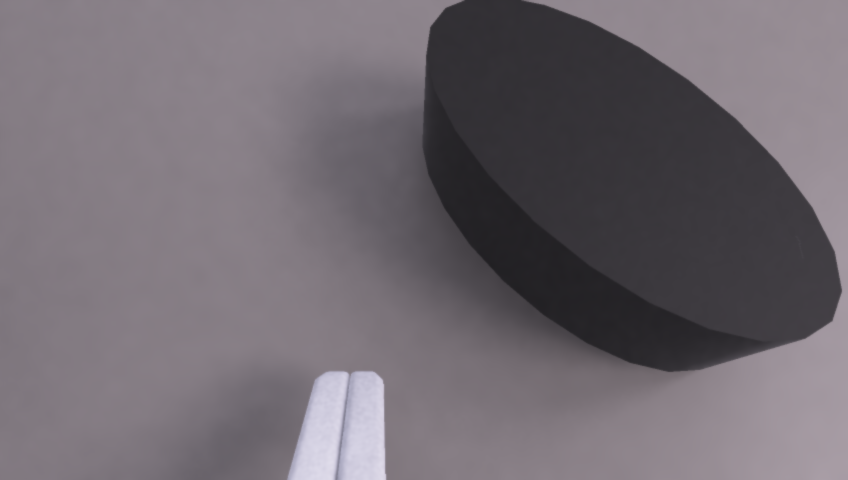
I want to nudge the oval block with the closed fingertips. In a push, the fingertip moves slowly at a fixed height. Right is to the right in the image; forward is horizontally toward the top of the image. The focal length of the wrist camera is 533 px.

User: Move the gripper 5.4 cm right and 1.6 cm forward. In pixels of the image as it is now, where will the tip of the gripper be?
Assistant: (658, 294)

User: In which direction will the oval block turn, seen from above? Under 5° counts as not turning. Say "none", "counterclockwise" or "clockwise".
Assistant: counterclockwise

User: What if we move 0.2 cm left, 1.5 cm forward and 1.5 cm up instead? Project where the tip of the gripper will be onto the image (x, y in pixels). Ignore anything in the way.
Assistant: (331, 268)

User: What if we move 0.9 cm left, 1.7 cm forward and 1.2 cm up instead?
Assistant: (290, 264)
